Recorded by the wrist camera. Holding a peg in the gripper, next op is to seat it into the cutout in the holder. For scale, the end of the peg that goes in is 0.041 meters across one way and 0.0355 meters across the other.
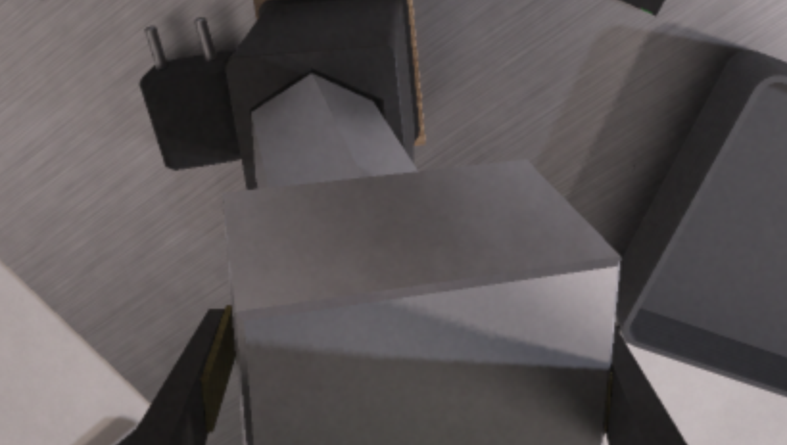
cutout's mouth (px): (320, 140)
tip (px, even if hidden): (314, 138)
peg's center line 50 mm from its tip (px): (344, 214)
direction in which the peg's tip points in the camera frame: [-0.25, -0.32, 0.91]
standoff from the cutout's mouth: 11.1 mm
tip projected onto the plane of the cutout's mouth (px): (318, 123)
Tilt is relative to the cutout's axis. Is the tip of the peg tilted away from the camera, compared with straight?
Yes
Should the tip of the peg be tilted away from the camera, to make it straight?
No
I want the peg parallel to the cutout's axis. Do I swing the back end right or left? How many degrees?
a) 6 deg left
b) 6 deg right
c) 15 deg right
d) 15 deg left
d
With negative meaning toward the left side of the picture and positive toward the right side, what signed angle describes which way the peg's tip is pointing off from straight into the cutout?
-15°
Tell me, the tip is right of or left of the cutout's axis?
left
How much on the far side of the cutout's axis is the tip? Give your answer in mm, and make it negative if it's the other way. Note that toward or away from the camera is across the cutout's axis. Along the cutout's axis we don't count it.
-5.1
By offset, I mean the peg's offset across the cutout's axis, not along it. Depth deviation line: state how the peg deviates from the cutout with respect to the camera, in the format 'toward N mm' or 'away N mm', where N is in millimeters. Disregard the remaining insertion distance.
toward 5.1 mm
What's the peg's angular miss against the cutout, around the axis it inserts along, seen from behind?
5 degrees clockwise
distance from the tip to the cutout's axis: 5.5 mm
